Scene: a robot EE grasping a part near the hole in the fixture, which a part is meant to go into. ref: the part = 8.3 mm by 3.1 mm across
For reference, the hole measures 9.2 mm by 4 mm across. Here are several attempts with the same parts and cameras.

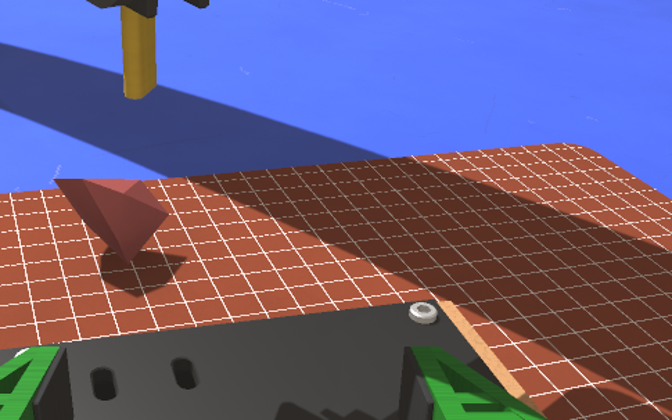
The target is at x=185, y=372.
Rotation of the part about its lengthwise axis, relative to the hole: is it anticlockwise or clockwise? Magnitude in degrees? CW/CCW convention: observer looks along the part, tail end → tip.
Clockwise, 30.9°
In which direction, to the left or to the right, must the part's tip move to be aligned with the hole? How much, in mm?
Right, 6.7 mm
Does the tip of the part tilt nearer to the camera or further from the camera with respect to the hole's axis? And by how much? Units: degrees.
0.0°
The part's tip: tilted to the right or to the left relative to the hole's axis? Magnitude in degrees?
0.0°
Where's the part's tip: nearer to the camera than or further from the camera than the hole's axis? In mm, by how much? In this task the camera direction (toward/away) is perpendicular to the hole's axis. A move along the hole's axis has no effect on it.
Further, 9.2 mm

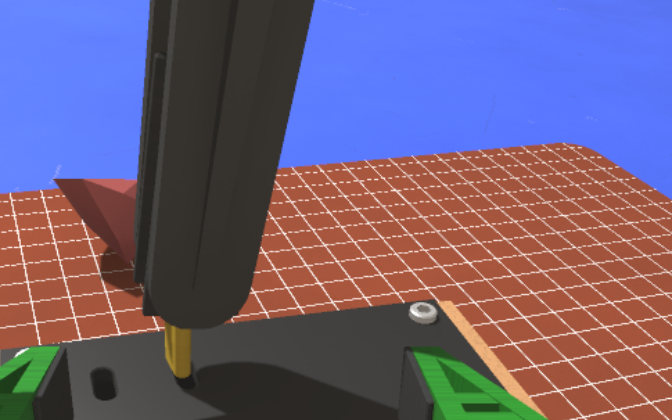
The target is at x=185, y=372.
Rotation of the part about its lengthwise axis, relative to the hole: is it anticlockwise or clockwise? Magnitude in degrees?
Anticlockwise, 6.8°
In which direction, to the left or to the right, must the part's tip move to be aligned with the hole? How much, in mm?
Right, 1.4 mm
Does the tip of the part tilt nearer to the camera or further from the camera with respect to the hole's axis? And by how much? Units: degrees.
Nearer, 2.2°
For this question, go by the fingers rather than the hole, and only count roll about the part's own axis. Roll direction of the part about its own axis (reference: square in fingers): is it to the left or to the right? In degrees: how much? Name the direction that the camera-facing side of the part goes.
Right, 7.3°
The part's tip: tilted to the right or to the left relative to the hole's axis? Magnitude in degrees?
Left, 0.2°
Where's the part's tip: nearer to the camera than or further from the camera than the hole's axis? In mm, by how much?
Nearer, 0.8 mm

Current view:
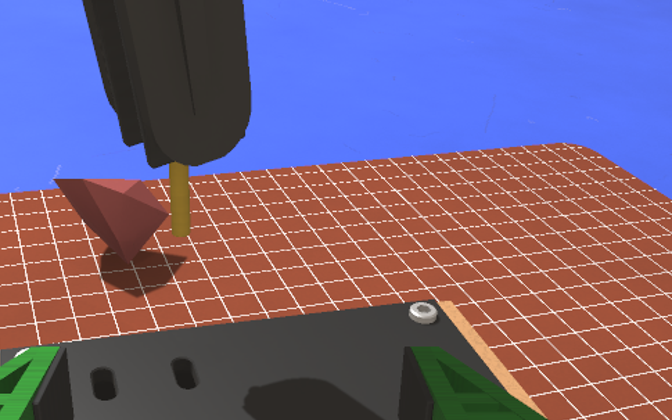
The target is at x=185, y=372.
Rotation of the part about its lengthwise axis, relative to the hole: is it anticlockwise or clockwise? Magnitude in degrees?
Clockwise, 12.1°
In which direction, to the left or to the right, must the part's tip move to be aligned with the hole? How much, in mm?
Right, 0.7 mm
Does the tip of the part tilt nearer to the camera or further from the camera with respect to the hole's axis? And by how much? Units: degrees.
Nearer, 6.7°
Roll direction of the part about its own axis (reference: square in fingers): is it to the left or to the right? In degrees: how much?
Left, 26.3°
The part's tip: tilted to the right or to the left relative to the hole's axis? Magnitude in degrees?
Right, 1.7°
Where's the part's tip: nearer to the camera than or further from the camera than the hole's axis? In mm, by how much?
Further, 3.9 mm
